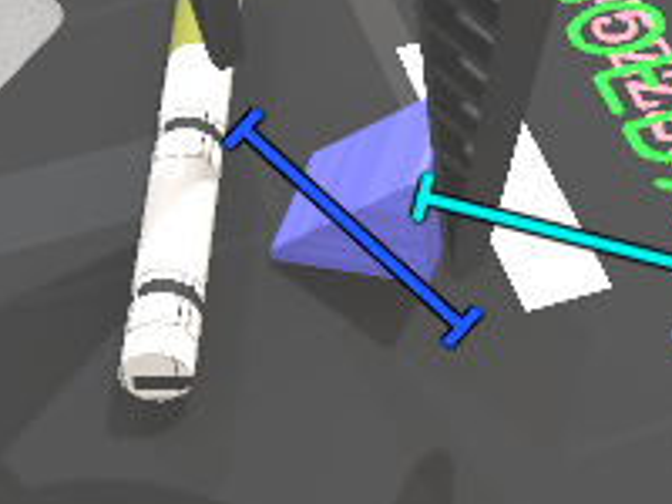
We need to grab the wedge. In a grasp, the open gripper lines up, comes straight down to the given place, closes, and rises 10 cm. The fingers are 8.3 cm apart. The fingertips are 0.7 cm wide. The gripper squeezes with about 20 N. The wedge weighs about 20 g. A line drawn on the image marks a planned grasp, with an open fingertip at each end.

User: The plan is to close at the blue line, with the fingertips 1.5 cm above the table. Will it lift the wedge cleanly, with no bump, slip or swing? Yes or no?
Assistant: No
